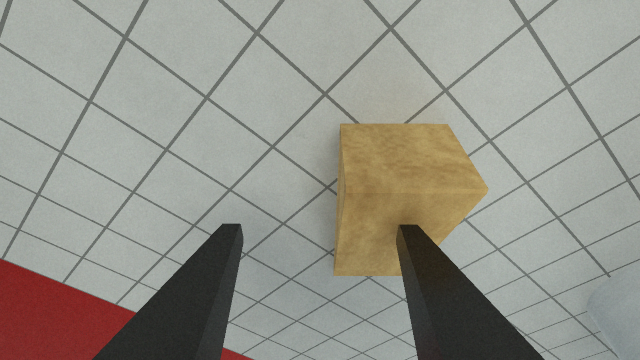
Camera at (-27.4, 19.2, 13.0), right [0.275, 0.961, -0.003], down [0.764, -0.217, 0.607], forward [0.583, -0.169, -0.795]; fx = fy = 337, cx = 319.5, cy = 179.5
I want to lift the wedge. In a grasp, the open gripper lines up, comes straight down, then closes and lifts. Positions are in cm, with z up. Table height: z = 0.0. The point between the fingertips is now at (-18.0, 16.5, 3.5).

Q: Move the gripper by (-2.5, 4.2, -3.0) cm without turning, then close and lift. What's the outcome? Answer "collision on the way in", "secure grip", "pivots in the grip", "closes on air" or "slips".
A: secure grip

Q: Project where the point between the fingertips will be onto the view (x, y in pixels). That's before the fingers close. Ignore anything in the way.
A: (402, 116)

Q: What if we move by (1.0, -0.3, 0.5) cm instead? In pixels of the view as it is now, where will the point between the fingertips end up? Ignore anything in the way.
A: (318, 258)

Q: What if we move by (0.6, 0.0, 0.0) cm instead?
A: (323, 241)

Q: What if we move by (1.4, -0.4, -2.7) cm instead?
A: (319, 213)
